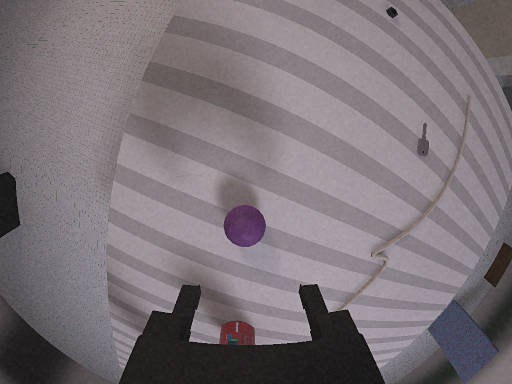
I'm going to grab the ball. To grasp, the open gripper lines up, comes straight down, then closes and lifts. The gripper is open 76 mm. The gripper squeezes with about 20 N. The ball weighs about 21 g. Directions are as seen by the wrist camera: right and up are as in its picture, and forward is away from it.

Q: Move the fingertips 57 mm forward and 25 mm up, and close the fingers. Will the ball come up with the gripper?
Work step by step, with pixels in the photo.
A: Open fingertips: [213, 240] and [289, 240]
Their height above the table: 20 mm
Way in: clear.
The fingers overlap it by 16 mm from their tips.
They meet a corner or a slope.
That's too steep for friction to hold.
Answer: No.

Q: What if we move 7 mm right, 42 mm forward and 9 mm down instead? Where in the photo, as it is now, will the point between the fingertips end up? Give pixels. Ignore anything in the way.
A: [258, 278]

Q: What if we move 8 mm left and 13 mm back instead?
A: [237, 298]

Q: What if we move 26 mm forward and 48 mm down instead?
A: [251, 320]

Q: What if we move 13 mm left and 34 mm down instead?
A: [234, 324]
